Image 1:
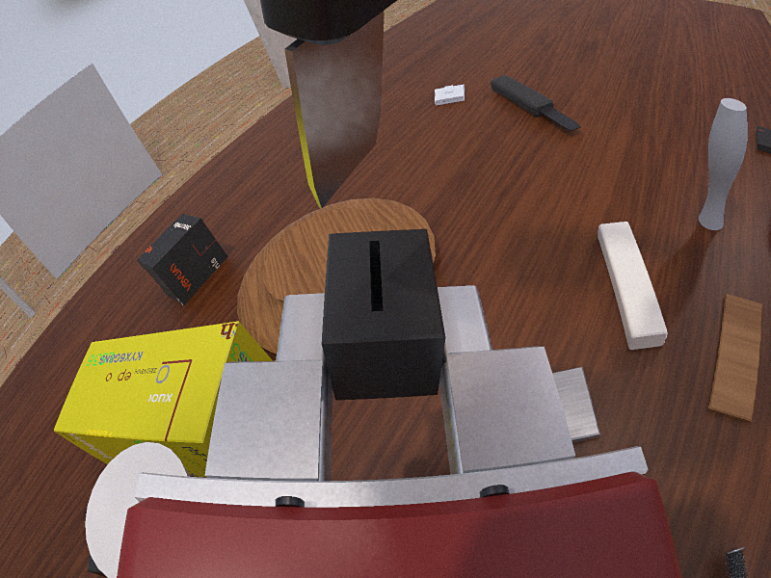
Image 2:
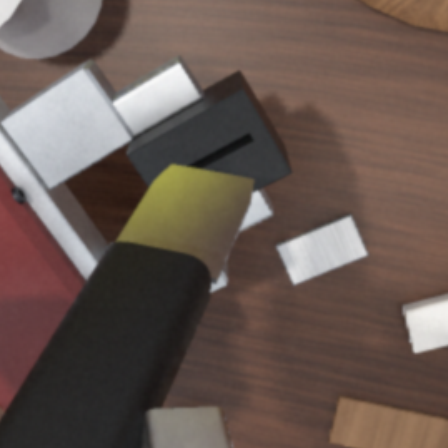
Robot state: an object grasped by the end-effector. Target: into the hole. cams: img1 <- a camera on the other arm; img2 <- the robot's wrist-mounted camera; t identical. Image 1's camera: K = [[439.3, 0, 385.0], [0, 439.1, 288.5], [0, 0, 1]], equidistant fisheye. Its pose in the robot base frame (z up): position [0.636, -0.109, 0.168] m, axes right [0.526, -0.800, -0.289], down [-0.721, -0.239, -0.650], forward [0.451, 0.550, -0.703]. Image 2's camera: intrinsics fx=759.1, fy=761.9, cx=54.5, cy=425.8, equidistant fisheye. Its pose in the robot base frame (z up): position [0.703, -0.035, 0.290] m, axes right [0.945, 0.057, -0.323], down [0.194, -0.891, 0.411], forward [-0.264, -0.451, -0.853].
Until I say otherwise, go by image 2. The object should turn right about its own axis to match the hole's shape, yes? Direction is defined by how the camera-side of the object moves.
No

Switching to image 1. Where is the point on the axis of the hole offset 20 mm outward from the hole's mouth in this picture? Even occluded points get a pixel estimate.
(371,198)

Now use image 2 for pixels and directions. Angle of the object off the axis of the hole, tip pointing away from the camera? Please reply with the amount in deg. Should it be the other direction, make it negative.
-12

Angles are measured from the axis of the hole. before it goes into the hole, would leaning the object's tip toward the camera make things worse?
yes

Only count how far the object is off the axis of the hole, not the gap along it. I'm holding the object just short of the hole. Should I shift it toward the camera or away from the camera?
I should shift it away from the camera.

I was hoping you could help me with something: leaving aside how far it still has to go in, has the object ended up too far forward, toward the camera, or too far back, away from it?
forward

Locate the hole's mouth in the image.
(212,157)

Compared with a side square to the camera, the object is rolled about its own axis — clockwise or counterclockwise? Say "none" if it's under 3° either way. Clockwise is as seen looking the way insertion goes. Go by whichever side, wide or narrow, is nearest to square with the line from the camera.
Counterclockwise

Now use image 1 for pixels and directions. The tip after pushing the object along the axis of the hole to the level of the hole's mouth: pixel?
(357,266)

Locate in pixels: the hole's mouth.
(375,273)

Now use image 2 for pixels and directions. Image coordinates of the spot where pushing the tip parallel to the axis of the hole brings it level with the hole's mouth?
(212,139)

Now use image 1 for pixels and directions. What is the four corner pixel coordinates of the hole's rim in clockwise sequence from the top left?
(369,241), (379,240), (383,310), (371,311)

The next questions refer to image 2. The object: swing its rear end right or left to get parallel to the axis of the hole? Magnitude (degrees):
15° right

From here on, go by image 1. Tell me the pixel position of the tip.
(348,174)

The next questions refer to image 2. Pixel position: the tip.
(212,172)

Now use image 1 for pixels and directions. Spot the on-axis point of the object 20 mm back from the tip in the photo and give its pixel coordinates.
(343,94)
